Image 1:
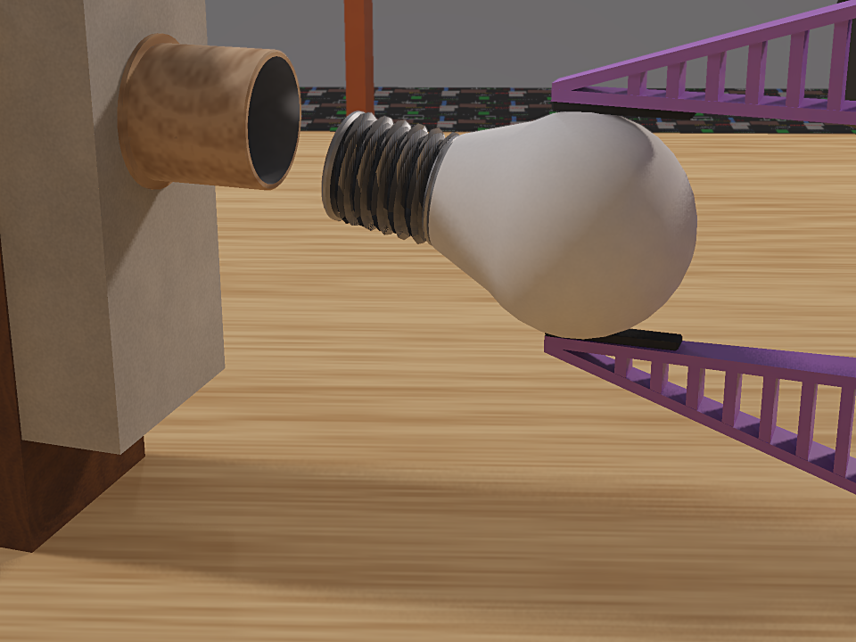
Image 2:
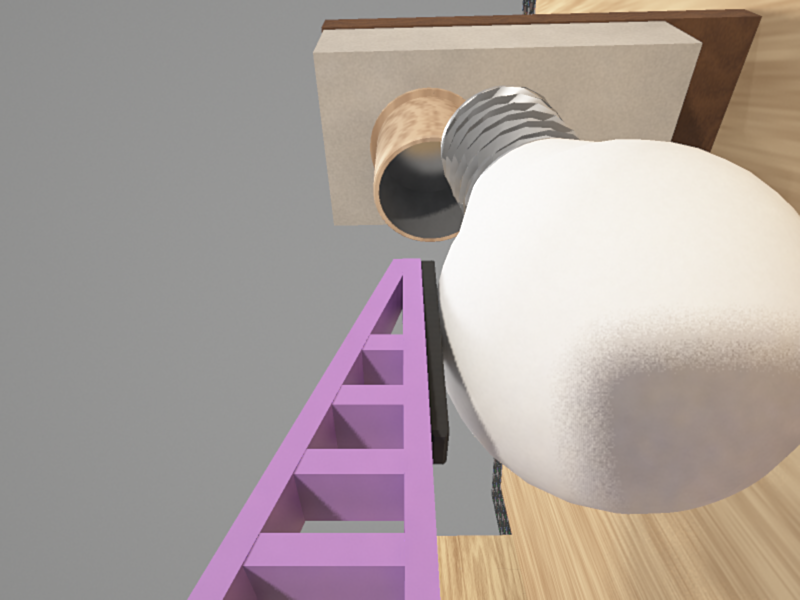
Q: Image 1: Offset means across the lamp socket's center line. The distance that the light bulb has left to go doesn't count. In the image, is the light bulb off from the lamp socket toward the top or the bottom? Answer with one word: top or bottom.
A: bottom
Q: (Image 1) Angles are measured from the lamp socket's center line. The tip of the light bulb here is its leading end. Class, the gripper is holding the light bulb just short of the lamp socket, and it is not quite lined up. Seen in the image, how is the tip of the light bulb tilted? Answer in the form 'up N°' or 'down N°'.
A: up 9°
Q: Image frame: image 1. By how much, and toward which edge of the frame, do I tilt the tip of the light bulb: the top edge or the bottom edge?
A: 9° toward the bottom edge
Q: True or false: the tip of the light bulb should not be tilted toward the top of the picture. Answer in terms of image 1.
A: True
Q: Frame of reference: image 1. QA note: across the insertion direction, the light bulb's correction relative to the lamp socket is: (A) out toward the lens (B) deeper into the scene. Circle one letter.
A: A
